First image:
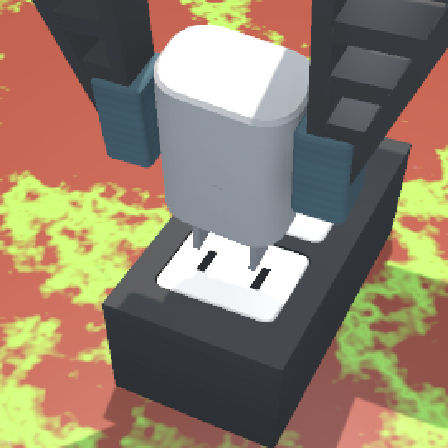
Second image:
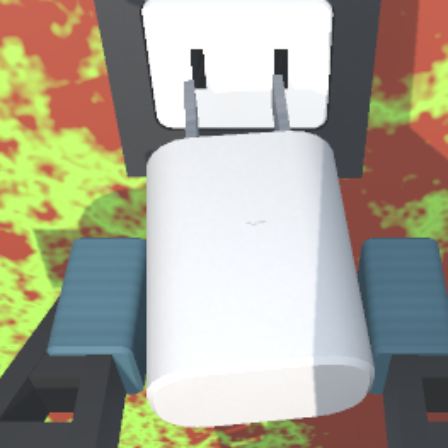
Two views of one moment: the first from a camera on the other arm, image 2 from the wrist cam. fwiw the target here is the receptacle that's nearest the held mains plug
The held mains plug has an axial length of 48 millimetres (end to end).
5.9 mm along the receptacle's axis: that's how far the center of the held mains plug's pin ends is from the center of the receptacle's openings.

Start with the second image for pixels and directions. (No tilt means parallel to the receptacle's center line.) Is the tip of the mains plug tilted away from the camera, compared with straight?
No
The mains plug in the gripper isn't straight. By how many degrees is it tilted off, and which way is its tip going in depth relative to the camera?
12°, tip toward the camera
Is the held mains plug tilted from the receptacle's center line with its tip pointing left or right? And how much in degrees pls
left, 7 deg
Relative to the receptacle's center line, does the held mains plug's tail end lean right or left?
right
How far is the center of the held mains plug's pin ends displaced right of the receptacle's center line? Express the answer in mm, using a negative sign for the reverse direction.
-1
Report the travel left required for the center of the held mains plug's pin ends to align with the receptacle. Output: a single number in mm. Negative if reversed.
-1
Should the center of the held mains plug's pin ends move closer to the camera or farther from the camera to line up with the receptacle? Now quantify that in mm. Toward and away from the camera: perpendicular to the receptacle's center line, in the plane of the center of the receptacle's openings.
0 mm
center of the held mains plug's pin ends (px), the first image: [230, 249]
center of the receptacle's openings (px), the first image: [233, 269]
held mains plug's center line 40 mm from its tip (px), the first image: [233, 108]
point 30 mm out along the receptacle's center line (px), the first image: [236, 150]
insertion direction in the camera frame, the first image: [0.04, 0.62, 0.79]
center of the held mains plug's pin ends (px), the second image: [233, 91]
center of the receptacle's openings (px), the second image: [239, 69]
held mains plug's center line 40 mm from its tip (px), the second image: [256, 333]
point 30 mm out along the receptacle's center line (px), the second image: [229, 193]
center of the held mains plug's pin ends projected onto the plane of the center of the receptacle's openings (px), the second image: [235, 71]
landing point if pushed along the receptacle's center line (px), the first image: [229, 269]
